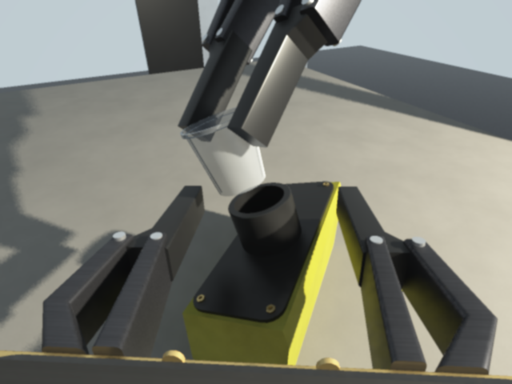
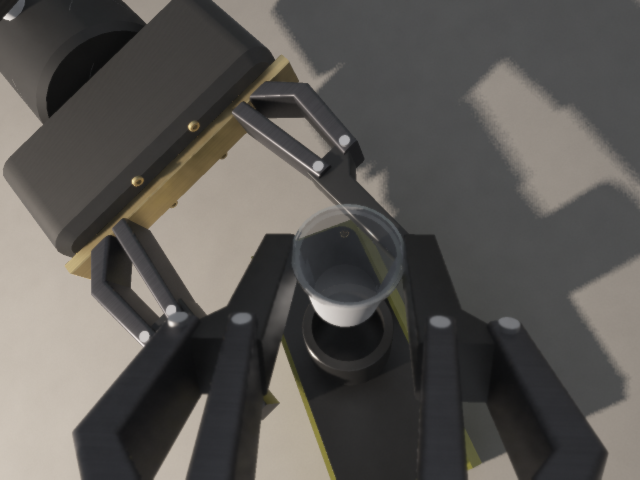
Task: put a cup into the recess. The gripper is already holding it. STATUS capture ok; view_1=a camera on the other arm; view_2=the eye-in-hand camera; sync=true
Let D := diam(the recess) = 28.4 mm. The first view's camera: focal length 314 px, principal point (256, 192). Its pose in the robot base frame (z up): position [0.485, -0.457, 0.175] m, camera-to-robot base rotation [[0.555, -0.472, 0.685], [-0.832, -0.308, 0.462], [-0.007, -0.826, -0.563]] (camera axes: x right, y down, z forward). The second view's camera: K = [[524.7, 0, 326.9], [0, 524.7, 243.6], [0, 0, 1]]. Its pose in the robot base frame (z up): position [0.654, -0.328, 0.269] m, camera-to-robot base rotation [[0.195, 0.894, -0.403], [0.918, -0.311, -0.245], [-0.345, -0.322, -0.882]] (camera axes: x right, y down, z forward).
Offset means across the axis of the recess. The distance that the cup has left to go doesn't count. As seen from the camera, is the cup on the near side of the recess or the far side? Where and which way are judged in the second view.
far
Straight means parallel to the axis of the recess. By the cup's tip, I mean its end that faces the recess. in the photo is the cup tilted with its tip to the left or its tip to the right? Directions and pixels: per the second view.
left
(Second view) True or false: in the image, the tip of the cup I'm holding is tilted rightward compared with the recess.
False
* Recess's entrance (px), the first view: (258, 198)
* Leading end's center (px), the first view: (241, 183)
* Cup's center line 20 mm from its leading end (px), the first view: (227, 147)
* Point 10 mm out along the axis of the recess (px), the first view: (253, 182)
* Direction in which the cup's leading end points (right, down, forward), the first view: [0.33, 0.86, 0.39]
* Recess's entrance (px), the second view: (347, 325)
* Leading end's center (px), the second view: (345, 293)
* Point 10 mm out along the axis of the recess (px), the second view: (347, 316)
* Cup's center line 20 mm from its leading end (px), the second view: (346, 272)
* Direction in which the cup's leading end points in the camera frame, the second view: [0.00, 0.45, 0.89]
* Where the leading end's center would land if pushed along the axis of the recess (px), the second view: (346, 306)
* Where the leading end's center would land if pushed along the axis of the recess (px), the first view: (249, 206)
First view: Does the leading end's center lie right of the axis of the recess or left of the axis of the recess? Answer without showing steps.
Left
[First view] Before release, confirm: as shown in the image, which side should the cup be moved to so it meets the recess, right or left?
Right
